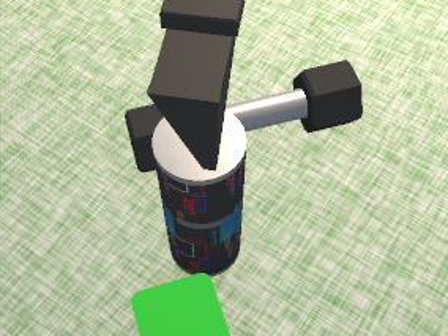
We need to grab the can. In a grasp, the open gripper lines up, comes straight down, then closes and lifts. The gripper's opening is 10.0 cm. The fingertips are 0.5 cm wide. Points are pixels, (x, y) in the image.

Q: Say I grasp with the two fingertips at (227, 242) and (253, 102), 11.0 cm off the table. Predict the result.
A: It slips out as the fingers close.
